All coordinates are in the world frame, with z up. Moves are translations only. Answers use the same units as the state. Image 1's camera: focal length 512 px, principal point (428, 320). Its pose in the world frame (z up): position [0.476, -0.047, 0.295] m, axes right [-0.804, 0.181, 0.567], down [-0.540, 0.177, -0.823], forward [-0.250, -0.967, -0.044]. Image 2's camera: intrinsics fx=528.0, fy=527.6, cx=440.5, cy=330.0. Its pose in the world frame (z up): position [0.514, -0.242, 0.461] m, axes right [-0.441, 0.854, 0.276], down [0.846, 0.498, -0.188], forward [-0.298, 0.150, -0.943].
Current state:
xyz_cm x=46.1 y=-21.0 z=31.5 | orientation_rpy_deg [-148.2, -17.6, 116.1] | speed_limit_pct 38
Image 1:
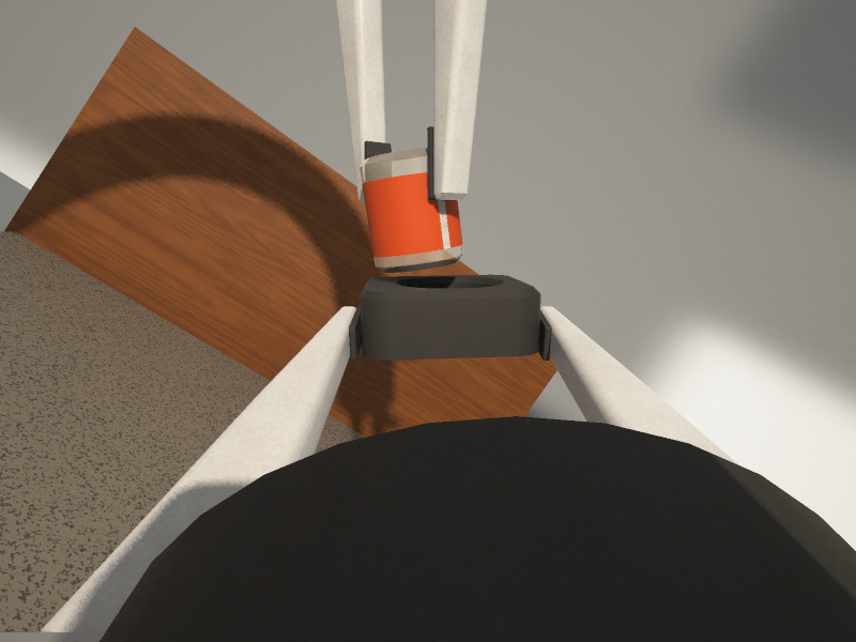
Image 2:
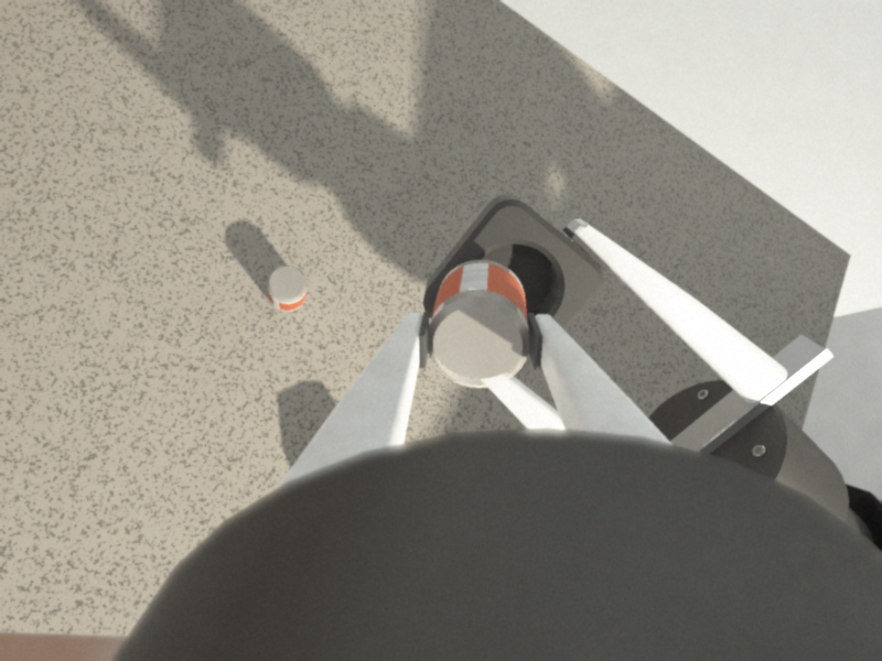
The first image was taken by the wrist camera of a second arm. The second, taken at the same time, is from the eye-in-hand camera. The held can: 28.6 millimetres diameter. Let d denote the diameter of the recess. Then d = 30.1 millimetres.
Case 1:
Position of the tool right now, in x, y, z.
x=46.1 y=-21.0 z=31.5

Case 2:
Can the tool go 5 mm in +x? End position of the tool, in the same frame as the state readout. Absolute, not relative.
x=46.6 y=-21.0 z=31.5

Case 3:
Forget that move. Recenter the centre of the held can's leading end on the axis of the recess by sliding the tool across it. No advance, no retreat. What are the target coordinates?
x=45.5 y=-20.1 z=32.0

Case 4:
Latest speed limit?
38%
